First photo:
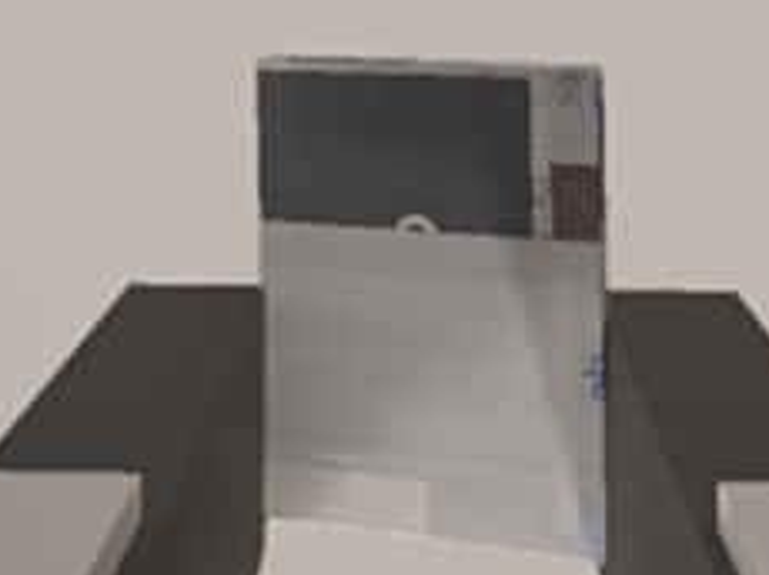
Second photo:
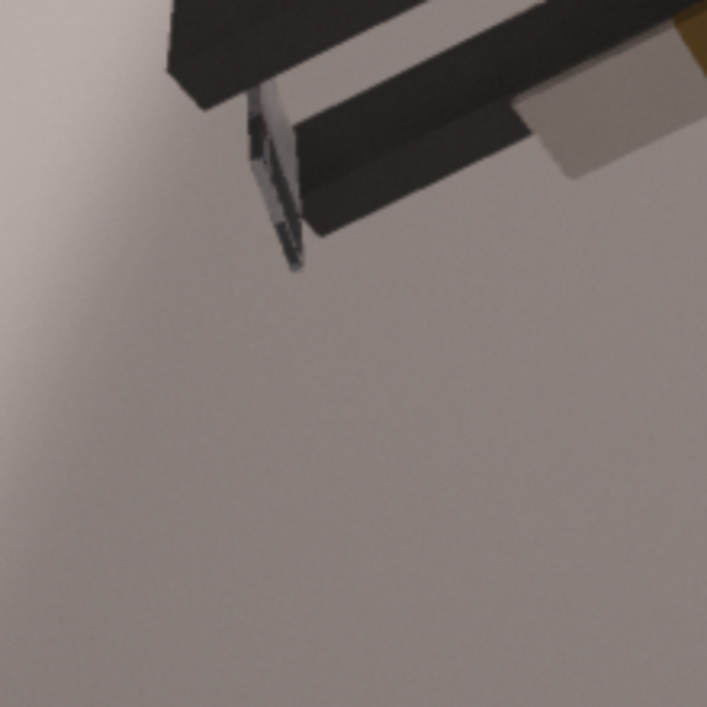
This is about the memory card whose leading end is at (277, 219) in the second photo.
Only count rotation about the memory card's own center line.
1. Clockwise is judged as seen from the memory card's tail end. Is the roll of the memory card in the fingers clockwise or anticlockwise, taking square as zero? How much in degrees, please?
Anticlockwise, 18.2°

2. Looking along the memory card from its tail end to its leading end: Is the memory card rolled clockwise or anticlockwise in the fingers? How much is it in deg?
Anticlockwise, 18.2°
